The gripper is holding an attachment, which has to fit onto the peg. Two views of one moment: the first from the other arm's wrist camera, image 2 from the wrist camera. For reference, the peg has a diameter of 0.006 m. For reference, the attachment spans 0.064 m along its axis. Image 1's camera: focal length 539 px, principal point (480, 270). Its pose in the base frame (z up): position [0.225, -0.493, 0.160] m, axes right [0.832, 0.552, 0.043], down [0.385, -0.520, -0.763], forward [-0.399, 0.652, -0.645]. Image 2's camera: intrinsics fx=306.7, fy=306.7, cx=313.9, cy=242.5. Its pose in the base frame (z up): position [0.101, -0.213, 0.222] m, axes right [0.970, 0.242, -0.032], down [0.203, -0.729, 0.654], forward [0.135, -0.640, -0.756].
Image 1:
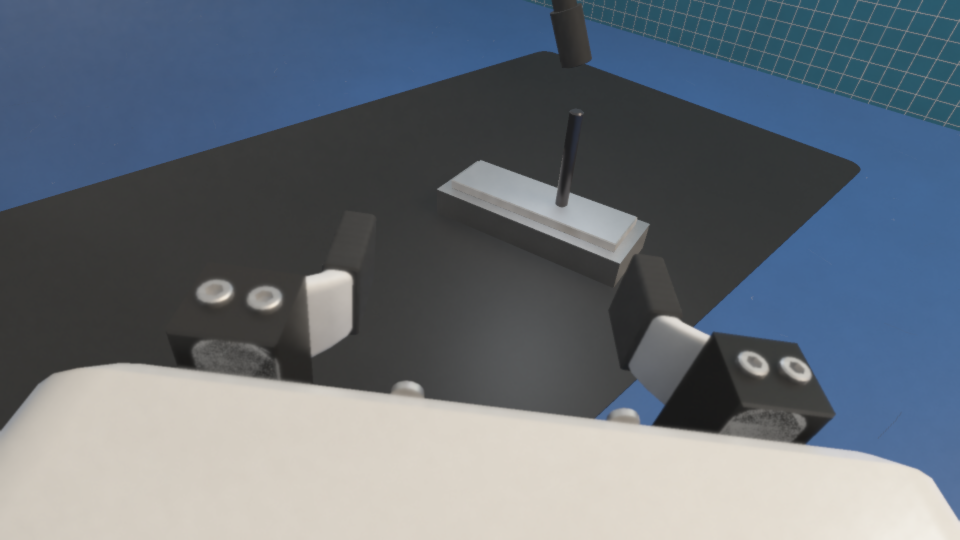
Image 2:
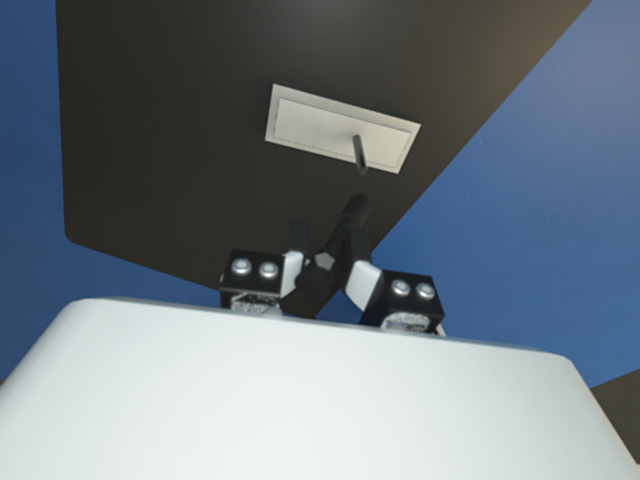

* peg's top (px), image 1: (576, 111)
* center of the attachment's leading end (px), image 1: (576, 63)
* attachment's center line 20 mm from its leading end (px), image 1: (565, 8)
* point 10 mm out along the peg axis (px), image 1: (580, 87)
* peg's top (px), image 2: (362, 172)
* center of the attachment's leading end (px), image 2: (360, 204)
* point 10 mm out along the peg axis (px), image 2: (364, 181)
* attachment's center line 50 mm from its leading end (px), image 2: (324, 264)
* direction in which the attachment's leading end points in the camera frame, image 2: [0.40, -0.57, 0.72]
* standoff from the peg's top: 22 mm
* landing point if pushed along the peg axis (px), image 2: (357, 182)
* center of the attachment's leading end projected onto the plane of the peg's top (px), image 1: (568, 116)

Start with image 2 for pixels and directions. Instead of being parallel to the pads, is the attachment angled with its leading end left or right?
right

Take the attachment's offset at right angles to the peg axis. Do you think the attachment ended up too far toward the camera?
No

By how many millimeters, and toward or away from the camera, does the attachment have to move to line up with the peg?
6 mm toward the camera.

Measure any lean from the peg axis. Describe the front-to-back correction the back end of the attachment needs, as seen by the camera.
Leaning away from the camera

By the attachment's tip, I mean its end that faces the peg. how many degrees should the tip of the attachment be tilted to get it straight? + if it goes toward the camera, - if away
+8°

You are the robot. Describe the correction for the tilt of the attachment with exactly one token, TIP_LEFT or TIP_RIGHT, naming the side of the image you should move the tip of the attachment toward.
TIP_LEFT

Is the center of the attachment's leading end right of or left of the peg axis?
left

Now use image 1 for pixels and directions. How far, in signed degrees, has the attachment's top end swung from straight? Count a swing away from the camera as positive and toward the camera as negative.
+6°

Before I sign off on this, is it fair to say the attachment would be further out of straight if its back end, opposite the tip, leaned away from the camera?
Yes
